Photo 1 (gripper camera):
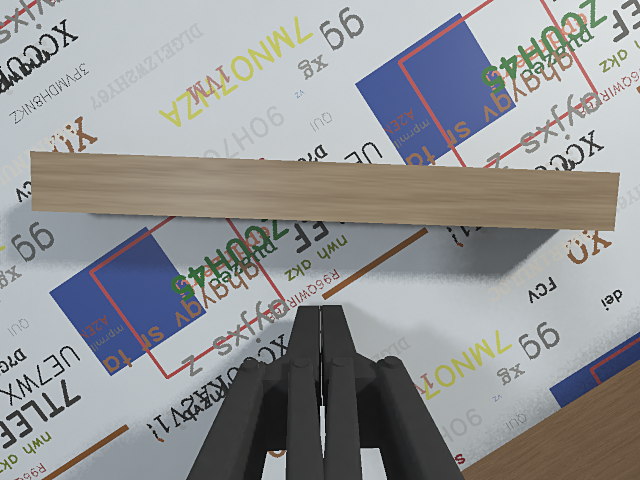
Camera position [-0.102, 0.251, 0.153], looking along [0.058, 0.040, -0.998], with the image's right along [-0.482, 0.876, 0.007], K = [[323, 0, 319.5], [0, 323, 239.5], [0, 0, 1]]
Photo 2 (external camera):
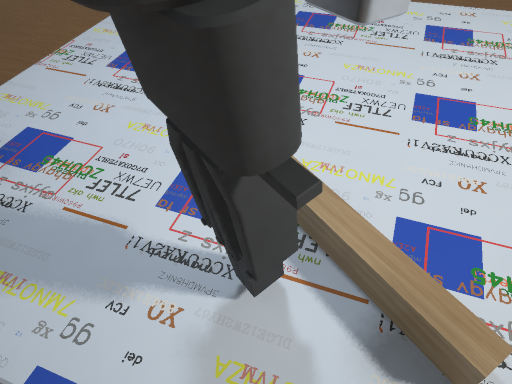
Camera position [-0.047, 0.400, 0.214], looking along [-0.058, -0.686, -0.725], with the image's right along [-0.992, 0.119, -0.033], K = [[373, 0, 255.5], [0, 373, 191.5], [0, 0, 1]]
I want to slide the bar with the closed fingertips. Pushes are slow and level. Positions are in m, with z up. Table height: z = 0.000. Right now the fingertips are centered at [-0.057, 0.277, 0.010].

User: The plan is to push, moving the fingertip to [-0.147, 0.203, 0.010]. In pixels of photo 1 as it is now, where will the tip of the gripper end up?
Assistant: [270, 71]

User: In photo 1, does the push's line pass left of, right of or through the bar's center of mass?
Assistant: Left of it

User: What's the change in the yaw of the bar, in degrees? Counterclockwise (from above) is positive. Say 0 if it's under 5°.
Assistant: -23
